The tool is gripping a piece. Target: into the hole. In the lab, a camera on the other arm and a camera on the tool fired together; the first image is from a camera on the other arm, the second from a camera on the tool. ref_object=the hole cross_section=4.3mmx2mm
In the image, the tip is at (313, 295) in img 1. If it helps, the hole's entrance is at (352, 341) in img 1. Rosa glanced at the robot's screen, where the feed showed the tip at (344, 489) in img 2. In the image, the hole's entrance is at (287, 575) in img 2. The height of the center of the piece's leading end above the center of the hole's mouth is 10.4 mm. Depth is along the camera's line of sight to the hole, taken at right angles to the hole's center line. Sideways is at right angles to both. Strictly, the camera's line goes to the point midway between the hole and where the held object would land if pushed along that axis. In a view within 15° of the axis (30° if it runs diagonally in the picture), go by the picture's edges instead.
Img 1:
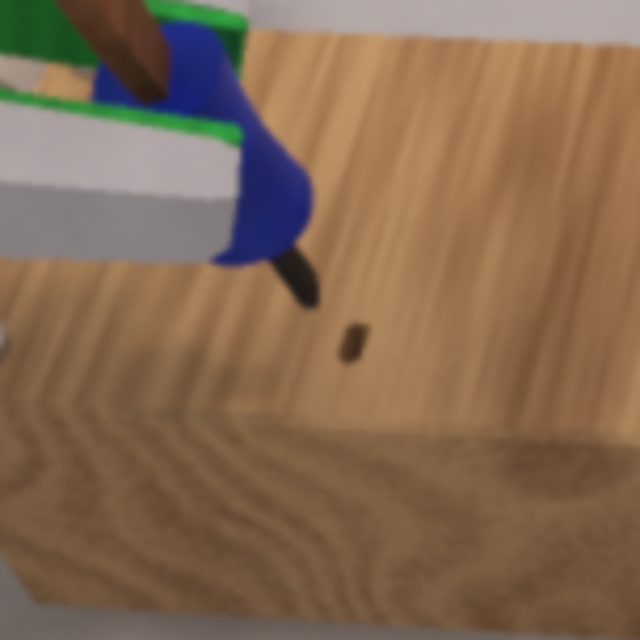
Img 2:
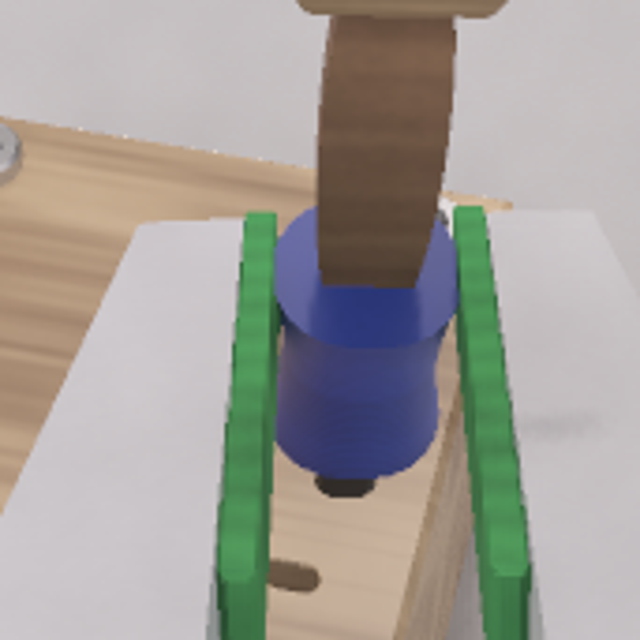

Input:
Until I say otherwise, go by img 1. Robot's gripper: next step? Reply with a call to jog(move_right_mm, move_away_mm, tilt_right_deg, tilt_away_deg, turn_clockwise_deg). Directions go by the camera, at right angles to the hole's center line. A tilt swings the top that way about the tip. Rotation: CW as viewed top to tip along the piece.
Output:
jog(1.5, 3.5, 9, 0, 13)

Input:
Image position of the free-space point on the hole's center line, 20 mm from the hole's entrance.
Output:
(284, 174)

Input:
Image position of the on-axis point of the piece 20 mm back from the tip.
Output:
(193, 127)

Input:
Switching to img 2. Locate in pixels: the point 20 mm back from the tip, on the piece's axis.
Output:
(362, 323)

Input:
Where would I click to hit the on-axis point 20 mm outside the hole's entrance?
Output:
(281, 389)

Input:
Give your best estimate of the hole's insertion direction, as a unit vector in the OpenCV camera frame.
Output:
[0.02, 0.60, 0.80]

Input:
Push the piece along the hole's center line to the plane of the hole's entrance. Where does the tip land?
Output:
(344, 579)

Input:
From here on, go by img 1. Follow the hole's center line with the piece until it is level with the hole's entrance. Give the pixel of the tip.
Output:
(347, 377)

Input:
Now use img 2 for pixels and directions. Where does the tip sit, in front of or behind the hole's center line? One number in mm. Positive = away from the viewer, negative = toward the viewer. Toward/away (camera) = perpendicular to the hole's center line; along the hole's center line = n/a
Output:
0
